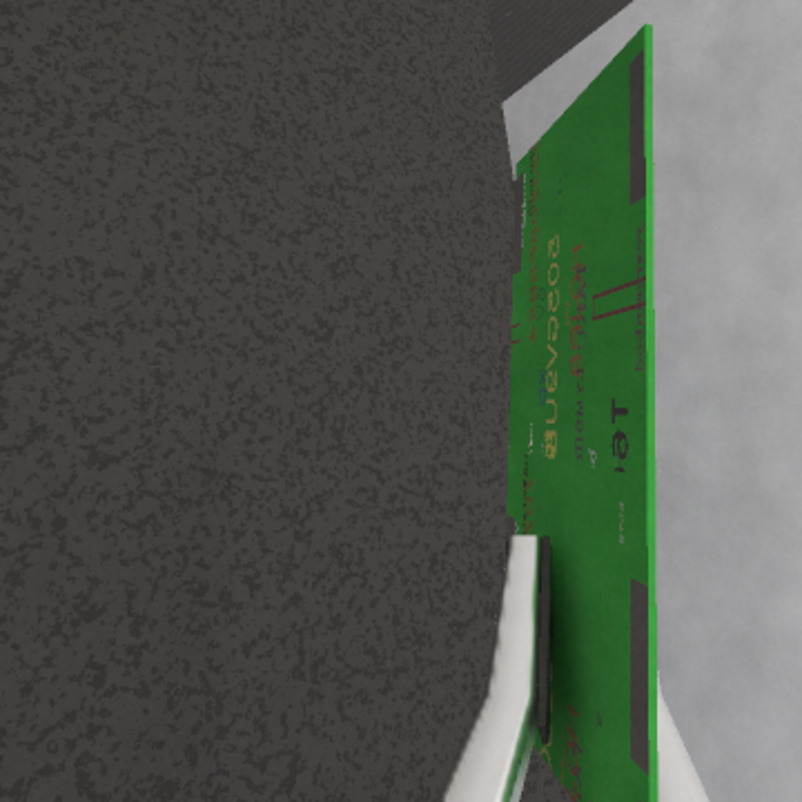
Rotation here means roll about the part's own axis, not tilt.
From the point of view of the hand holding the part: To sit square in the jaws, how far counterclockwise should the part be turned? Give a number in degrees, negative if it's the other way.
19
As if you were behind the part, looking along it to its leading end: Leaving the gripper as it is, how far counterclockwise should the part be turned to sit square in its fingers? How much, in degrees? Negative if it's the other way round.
19
